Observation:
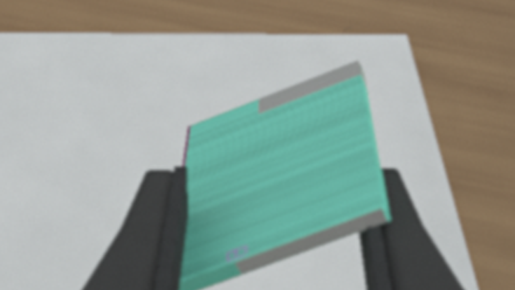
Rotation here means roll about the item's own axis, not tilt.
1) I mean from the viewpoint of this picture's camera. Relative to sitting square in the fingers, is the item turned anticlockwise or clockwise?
Anticlockwise
